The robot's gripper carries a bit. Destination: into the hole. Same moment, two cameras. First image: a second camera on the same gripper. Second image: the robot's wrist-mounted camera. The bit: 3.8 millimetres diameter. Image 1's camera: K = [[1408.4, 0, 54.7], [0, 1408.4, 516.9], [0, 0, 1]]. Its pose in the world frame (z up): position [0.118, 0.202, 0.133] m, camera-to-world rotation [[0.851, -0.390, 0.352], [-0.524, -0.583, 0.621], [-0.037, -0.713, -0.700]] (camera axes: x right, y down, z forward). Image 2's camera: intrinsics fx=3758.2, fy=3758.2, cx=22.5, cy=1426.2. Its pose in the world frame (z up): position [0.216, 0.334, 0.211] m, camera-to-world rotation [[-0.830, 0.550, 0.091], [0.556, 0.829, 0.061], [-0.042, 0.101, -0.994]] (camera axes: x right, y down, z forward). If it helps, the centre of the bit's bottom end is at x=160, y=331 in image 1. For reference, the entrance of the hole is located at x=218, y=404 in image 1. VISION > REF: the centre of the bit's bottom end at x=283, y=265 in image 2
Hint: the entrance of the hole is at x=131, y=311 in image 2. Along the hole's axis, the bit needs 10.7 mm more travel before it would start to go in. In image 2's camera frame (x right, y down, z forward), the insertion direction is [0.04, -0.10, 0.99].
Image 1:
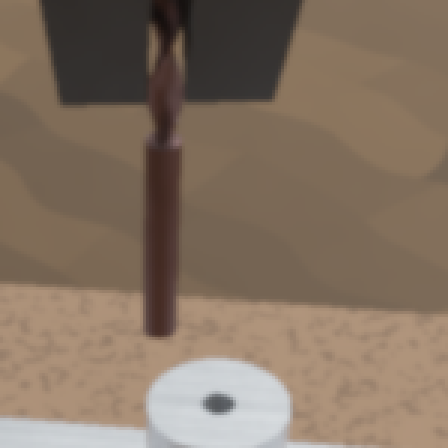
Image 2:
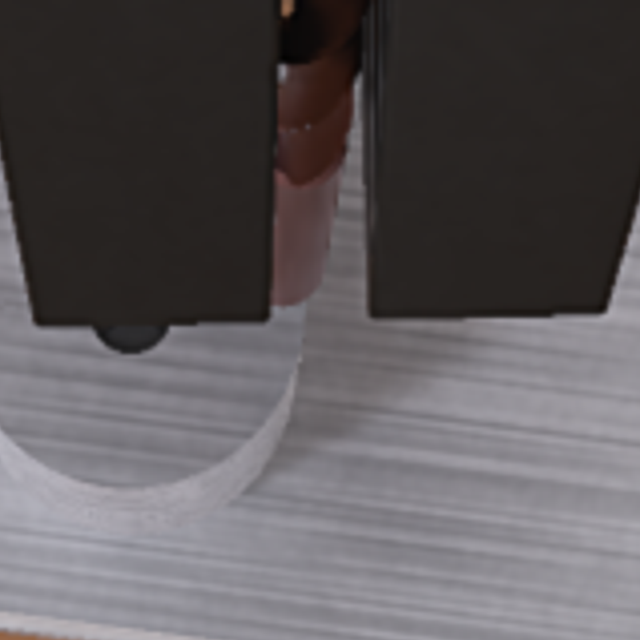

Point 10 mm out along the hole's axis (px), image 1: x=222, y=336
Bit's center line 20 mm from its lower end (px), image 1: x=162, y=175
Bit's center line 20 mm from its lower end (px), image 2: x=296, y=163
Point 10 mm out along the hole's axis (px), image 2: x=128, y=269
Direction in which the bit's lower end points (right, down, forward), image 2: [0.04, -0.10, 0.99]
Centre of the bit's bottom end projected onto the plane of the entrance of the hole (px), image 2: x=277, y=311
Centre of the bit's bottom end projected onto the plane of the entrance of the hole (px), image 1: x=158, y=404

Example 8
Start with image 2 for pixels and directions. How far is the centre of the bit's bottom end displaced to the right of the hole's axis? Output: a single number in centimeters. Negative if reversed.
0.70

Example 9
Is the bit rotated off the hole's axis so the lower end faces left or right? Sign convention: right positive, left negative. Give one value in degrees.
0

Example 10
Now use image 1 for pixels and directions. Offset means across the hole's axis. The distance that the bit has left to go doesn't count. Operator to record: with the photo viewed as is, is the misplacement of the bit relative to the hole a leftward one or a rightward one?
Leftward

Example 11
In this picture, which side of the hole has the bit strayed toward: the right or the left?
It has strayed toward the left.
